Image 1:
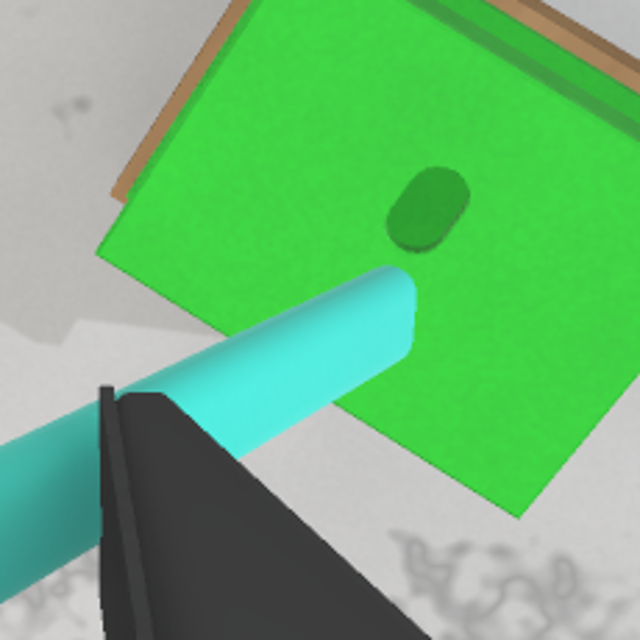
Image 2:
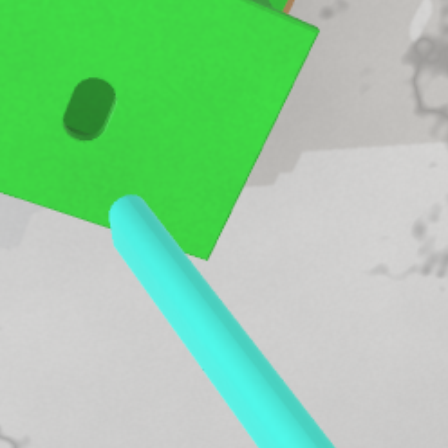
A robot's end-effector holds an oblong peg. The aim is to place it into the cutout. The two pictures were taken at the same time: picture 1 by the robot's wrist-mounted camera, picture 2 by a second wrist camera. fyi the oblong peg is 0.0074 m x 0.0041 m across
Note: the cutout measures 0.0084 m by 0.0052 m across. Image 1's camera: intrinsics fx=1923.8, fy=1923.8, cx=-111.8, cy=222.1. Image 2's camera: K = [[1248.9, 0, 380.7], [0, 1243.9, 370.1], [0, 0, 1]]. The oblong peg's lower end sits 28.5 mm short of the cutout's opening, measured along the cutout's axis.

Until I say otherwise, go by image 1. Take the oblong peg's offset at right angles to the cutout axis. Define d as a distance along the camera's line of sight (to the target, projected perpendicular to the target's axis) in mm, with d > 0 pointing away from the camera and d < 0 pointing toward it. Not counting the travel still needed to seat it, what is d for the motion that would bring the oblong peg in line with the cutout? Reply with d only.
1.2

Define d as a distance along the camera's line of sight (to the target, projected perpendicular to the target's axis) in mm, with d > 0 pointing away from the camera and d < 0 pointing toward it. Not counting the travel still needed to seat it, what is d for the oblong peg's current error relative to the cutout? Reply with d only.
-1.2
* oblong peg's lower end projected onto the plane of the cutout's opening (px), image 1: (403, 195)
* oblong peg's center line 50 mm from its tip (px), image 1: (74, 483)
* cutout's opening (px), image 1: (426, 211)

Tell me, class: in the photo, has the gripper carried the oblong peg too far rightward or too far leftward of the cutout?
It has carried it too far leftward.

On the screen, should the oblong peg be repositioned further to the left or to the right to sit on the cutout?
It should be repositioned further to the right.
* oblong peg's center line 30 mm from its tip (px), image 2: (257, 396)

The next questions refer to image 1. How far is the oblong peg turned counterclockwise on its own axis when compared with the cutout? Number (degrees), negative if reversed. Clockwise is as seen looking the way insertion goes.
30.2

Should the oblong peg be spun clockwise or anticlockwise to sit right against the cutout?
clockwise

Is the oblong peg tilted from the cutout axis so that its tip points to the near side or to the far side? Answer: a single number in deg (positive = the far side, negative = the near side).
8.6

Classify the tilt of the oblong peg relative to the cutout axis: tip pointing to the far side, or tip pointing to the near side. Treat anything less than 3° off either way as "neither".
far side
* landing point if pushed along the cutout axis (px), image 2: (108, 118)
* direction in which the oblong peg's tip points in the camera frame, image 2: [-0.52, -0.60, 0.61]
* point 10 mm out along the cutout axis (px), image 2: (95, 143)
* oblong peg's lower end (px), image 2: (128, 223)
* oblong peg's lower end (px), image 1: (388, 314)
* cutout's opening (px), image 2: (90, 110)

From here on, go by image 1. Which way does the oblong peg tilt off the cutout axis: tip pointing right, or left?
right
